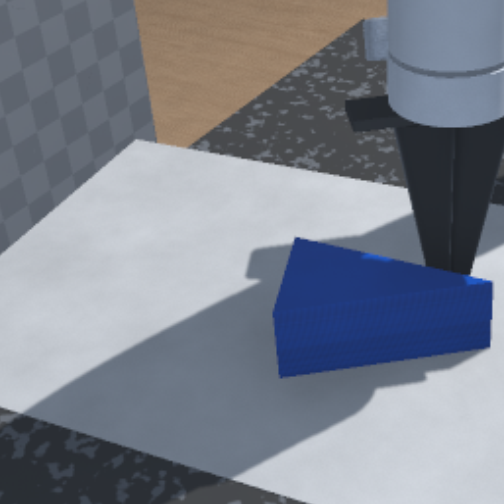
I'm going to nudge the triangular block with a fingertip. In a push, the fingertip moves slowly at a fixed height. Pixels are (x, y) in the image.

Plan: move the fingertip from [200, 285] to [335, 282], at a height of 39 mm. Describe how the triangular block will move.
It slides along with almost no turn.
